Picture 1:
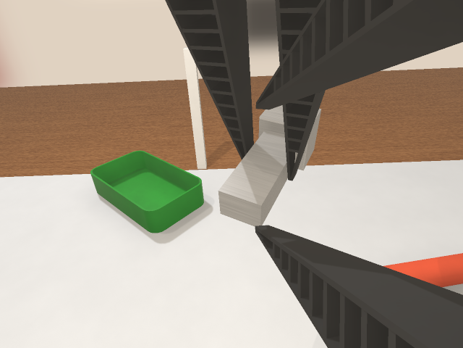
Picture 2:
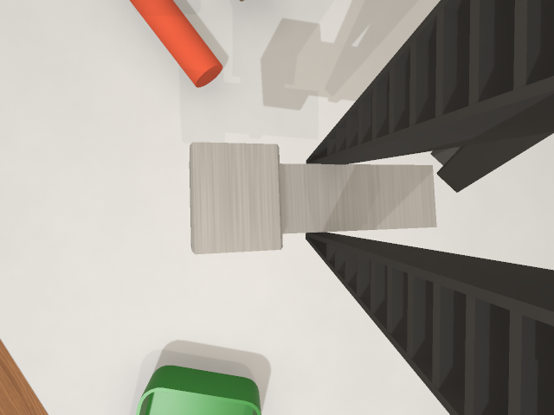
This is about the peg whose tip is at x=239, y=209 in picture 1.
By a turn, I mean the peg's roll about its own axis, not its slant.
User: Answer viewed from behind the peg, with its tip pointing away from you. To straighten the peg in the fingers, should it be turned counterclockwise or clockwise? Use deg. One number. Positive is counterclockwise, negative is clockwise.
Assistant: -4.9
